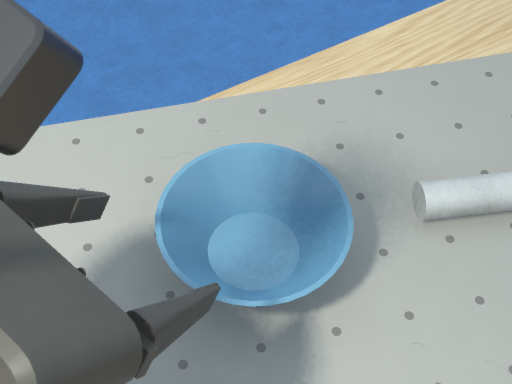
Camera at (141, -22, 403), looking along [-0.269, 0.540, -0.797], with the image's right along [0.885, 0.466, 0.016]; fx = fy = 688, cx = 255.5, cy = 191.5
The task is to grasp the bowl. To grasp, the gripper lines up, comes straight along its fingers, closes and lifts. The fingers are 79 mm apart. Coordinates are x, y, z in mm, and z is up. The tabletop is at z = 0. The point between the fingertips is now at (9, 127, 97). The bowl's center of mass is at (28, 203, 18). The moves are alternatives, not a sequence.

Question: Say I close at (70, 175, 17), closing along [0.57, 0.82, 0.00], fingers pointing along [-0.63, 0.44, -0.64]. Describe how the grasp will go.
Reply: It slips out as the fingers close.

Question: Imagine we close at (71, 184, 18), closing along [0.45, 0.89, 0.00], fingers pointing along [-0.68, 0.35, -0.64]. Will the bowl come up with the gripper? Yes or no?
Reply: No
